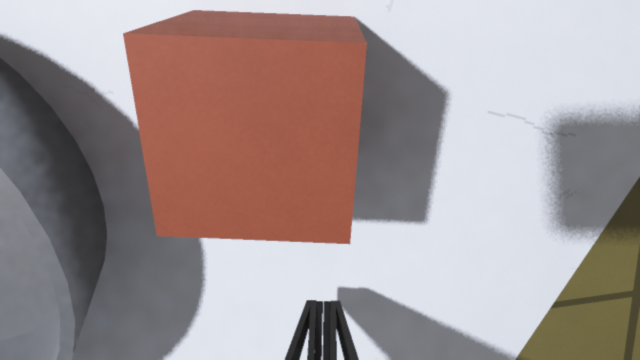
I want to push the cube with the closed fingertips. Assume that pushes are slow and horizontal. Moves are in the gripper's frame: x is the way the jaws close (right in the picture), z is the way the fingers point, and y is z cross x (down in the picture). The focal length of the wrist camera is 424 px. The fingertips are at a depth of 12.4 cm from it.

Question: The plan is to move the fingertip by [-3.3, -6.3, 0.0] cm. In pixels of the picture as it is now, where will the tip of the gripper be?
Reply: [181, 96]

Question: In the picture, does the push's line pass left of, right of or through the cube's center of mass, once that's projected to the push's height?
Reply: Left of it

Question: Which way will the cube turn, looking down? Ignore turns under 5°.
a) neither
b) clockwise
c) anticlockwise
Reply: b
